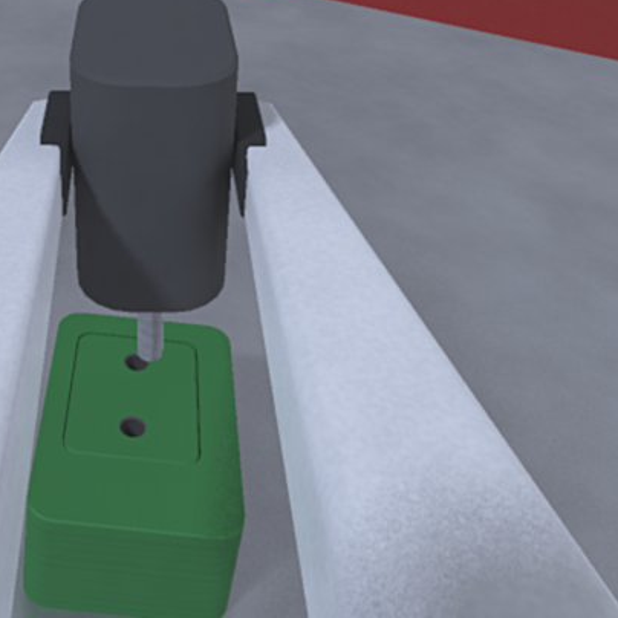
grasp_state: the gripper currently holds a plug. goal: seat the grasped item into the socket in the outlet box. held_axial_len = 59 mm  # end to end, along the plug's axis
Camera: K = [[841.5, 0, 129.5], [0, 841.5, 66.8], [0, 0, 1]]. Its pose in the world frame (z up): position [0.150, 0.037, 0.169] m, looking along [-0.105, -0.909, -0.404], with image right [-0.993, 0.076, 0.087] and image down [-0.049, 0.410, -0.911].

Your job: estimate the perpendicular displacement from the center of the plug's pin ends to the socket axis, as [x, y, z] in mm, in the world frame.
[-1.8, -16.9, 0.0]
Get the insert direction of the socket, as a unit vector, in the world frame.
[0.00, 0.00, -1.00]
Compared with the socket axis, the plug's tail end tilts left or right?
left
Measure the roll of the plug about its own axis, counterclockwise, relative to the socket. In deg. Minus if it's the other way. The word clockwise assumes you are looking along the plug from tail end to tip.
2
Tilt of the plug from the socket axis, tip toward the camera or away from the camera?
away
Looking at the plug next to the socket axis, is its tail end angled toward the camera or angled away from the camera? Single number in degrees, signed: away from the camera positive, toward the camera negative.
-3
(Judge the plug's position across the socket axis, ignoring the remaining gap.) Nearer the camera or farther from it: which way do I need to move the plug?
Farther from it.
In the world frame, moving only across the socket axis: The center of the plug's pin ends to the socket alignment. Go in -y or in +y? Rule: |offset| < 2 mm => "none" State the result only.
-y
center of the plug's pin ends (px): (149, 315)
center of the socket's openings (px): (134, 392)
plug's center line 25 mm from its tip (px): (150, 205)
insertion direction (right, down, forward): [-0.09, 0.91, 0.40]
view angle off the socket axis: 45°
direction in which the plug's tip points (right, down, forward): [0.00, 0.90, 0.45]
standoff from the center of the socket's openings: 36.1 mm
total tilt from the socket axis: 6°
